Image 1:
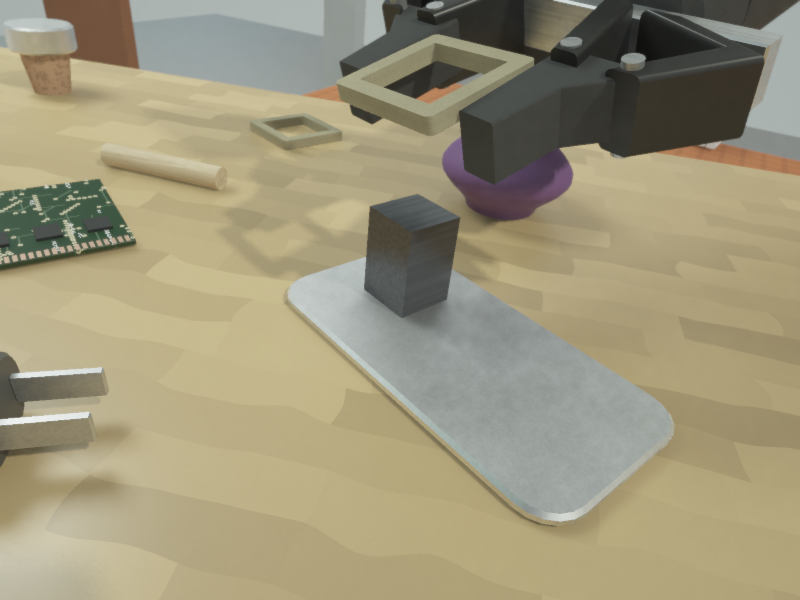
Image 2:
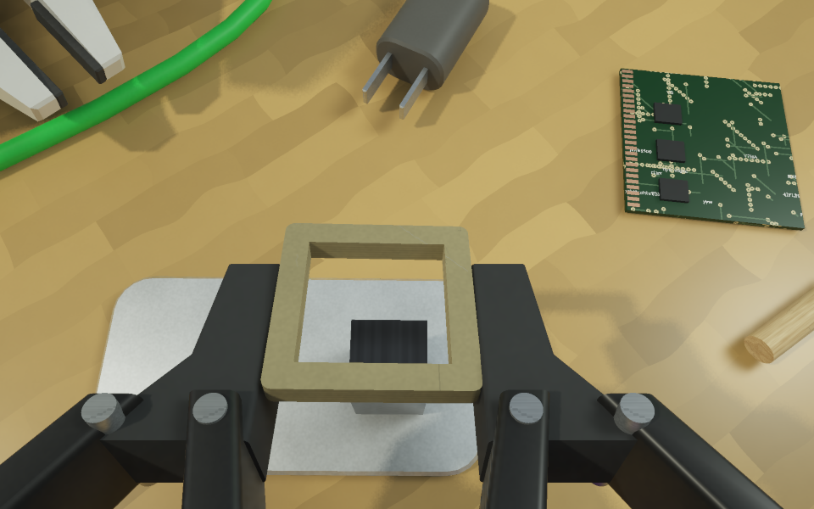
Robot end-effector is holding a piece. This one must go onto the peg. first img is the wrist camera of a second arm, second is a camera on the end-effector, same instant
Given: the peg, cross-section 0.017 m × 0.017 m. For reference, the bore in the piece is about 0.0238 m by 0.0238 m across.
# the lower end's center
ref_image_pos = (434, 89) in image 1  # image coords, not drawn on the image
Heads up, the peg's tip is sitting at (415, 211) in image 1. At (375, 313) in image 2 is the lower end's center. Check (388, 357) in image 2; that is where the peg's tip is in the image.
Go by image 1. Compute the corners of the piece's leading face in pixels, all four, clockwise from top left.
(337, 100), (437, 51), (536, 78), (430, 138)
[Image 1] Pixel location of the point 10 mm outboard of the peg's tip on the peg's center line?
(419, 175)
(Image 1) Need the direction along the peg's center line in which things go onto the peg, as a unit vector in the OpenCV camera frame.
[-0.09, 0.83, 0.55]
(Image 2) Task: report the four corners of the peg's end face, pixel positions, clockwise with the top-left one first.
(351, 319), (427, 320), (427, 397), (347, 396)
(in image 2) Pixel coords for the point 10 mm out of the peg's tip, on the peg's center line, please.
(387, 345)
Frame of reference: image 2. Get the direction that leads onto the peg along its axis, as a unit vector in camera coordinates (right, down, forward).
[-0.01, 0.39, 0.92]
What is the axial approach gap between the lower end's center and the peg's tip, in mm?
31.6 mm
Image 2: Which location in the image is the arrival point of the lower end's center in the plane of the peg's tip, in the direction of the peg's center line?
(380, 357)
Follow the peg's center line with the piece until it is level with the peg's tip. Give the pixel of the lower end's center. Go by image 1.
(419, 214)
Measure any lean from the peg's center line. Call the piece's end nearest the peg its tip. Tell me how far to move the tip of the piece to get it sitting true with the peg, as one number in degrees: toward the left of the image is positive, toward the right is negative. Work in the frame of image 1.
13°
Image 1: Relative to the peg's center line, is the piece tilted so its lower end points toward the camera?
no
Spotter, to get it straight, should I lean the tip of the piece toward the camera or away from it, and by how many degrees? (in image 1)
Toward the camera, 11°
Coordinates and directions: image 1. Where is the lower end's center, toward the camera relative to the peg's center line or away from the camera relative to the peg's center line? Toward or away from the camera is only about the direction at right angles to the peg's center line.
toward
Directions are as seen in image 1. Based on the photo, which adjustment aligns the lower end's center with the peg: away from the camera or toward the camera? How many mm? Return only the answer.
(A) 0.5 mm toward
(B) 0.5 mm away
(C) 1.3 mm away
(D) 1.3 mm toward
C
